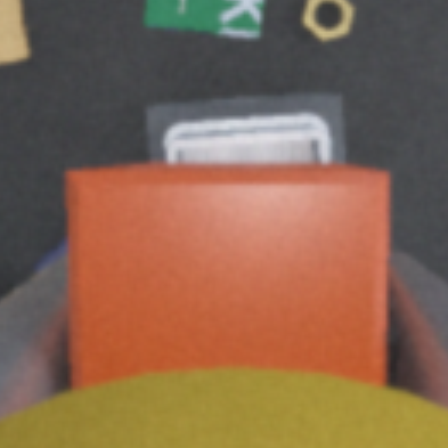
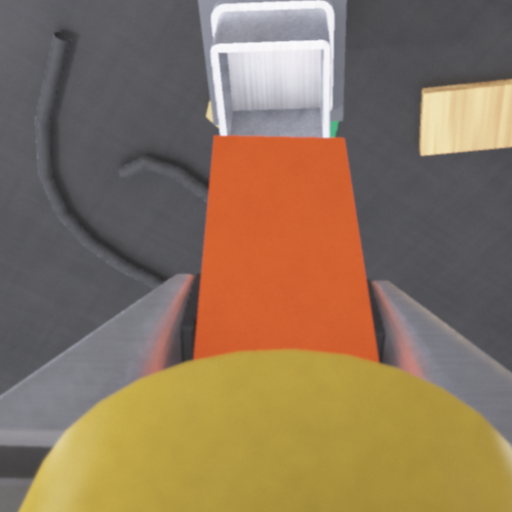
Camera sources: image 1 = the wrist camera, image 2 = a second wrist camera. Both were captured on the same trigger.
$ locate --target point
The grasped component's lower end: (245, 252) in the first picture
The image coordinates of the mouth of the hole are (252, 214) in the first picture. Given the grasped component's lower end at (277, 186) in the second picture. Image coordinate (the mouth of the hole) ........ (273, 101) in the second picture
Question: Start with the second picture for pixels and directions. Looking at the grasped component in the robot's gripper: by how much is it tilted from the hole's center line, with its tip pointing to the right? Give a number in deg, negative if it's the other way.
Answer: -2

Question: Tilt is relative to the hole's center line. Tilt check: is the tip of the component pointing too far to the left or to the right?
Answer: left

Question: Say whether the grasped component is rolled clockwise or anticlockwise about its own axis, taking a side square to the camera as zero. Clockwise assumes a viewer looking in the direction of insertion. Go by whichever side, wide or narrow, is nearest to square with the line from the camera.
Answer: clockwise

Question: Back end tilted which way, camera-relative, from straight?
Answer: Away from the camera.

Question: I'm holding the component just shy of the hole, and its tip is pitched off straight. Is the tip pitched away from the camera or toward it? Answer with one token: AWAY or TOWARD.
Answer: TOWARD

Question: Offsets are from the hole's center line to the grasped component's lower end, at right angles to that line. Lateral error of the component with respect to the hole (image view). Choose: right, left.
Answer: Right

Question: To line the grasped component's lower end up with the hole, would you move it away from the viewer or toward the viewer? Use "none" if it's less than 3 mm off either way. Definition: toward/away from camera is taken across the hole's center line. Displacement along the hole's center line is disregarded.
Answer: none

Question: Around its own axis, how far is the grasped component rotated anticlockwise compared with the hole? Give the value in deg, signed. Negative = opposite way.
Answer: -4

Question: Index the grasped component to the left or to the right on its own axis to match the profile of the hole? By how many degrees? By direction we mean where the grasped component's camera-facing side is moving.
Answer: 4° left
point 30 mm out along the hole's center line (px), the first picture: (254, 236)
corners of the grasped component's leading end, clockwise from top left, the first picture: (162, 170), (328, 170), (326, 334), (163, 333)
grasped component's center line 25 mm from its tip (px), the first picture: (241, 270)
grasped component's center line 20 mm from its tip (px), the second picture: (278, 242)
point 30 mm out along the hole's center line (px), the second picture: (271, 154)
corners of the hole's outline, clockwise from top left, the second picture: (217, 52), (324, 48), (323, 145), (228, 148)
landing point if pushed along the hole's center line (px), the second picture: (279, 100)
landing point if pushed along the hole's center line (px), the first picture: (243, 216)
